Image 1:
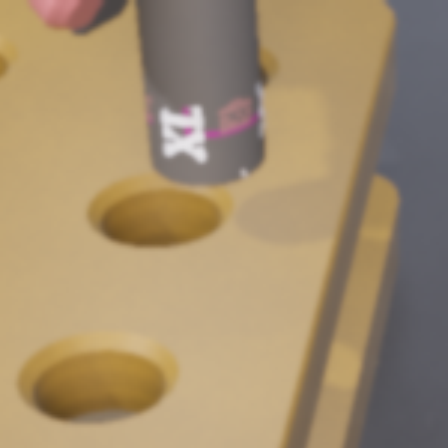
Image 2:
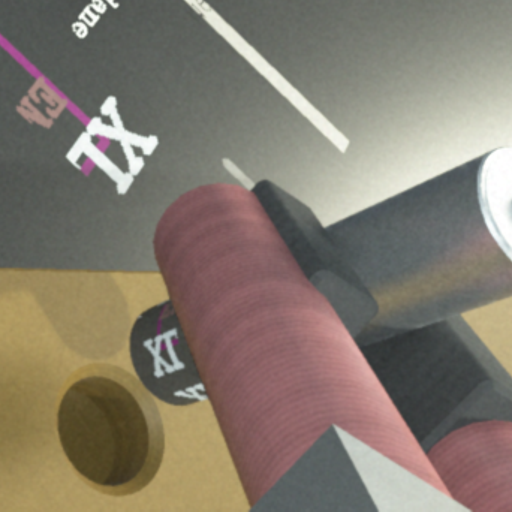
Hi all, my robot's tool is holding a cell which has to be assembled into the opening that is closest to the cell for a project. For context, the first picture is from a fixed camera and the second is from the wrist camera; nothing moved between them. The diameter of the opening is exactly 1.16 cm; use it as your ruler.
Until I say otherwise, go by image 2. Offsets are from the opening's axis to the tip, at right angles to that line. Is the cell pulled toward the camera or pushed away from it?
pushed

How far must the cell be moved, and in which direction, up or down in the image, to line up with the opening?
4.8 mm down

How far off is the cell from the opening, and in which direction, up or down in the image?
4.8 mm up

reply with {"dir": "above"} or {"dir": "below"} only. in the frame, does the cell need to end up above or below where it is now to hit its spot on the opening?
{"dir": "below"}
